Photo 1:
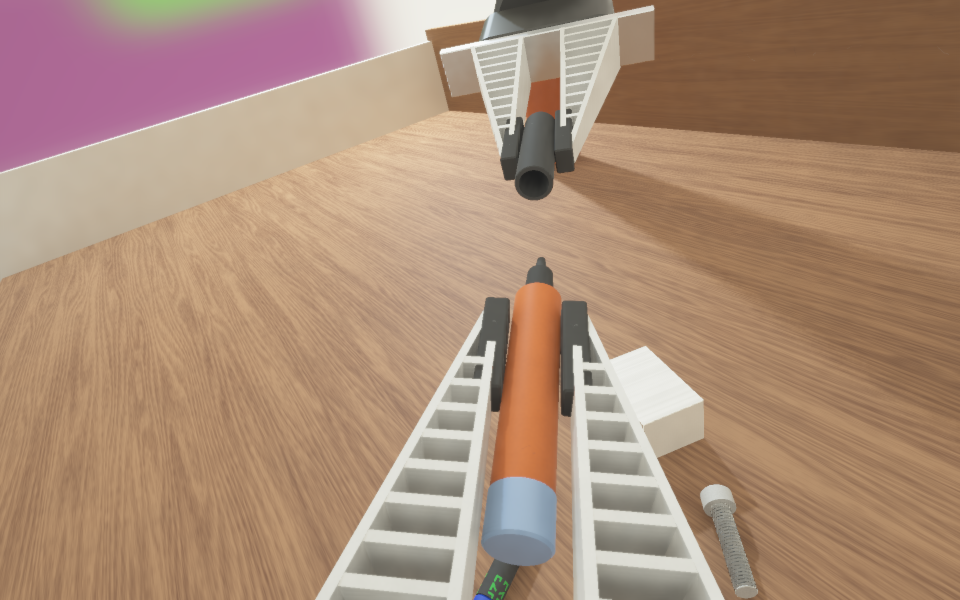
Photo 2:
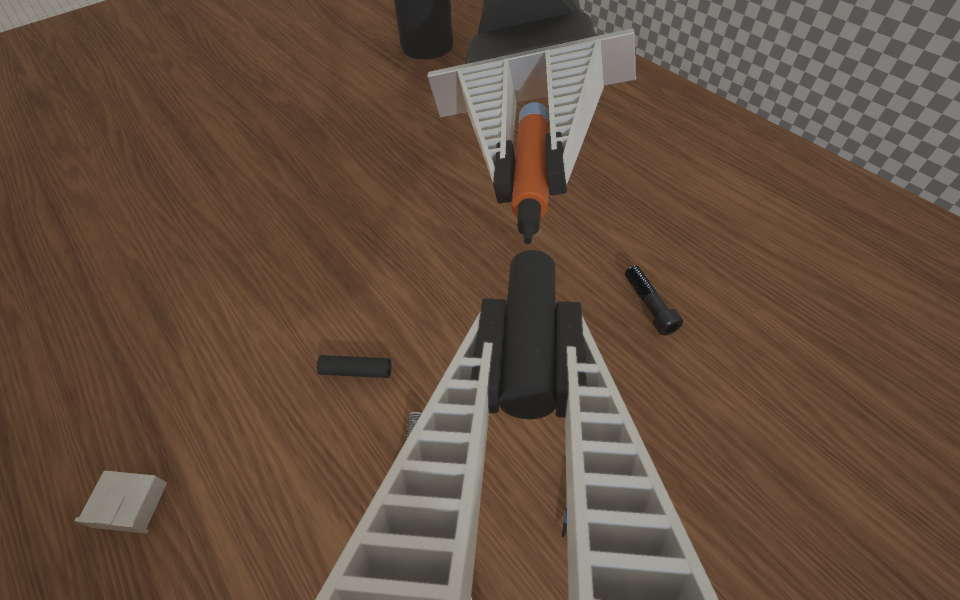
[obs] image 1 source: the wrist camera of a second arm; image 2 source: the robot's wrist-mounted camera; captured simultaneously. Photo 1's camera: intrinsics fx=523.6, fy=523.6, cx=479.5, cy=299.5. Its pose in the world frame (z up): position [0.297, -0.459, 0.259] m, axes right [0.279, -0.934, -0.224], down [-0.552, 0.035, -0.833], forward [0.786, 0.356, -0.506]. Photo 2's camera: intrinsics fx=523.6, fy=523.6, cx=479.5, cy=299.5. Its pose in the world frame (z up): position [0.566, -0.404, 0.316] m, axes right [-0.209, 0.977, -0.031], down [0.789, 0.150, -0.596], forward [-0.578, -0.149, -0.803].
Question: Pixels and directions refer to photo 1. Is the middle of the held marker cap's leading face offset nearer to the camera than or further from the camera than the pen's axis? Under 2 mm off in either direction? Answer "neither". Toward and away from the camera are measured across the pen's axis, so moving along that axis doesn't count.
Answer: Nearer
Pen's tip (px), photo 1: (541, 260)
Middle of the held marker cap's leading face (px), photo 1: (533, 183)
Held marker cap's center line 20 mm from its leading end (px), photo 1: (536, 157)
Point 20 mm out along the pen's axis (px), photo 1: (544, 226)
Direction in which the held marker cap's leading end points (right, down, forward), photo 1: [-0.14, 0.65, -0.75]
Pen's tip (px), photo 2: (527, 241)
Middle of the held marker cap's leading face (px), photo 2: (532, 266)
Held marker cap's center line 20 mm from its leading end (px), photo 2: (530, 316)
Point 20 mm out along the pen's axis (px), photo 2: (525, 280)
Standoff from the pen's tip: 27.2 mm
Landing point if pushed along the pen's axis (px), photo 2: (534, 211)
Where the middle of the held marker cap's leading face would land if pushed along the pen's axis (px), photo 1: (528, 226)
